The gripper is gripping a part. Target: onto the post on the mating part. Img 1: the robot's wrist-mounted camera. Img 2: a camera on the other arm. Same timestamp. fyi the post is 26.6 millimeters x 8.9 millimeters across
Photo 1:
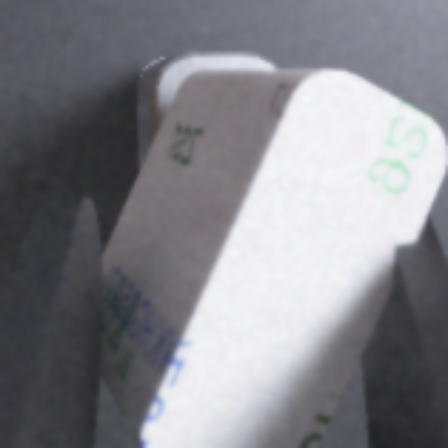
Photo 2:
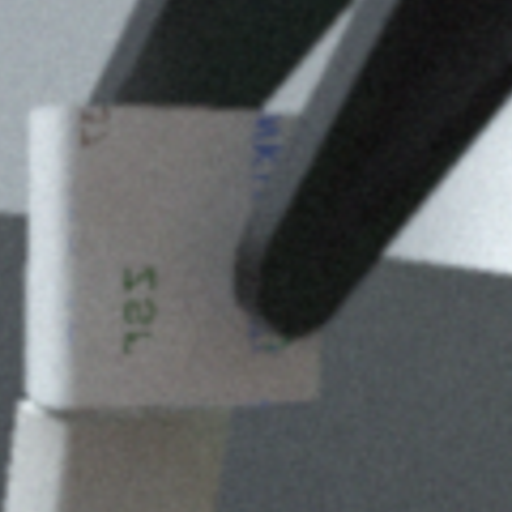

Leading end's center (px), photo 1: [184, 223]
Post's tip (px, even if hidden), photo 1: [242, 216]
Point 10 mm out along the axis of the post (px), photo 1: [257, 233]
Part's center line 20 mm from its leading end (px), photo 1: [249, 264]
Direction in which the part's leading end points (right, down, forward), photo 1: [-0.30, -0.22, 0.93]
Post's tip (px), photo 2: [129, 404]
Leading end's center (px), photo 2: [175, 400]
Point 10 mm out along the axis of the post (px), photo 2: [142, 315]
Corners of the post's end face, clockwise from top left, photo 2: [13, 404], [179, 384], [236, 404], [72, 426]
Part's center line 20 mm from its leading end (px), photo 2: [177, 213]
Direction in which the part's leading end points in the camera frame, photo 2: [-0.01, 0.98, 0.21]
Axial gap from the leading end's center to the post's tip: 2.1 mm
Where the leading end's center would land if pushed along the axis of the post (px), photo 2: [172, 419]
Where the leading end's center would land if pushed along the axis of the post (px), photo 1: [183, 220]

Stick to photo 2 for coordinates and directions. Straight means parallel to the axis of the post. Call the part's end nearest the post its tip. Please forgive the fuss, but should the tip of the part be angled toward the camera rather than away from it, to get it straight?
No

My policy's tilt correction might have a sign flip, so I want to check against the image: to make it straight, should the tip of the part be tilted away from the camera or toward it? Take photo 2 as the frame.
The tip should be tilted away from the camera.

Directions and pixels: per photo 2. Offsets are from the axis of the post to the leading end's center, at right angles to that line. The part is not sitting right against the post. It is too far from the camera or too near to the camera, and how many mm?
Too near to the camera, by 3.8 mm.

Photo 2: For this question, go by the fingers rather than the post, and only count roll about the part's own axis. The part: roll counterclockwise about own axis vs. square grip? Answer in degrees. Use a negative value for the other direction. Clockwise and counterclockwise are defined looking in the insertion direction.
-26

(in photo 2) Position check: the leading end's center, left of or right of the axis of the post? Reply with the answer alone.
Right

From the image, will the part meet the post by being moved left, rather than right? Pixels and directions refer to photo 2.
Yes

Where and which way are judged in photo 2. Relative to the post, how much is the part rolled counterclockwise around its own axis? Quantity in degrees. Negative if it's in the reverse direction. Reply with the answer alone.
-26
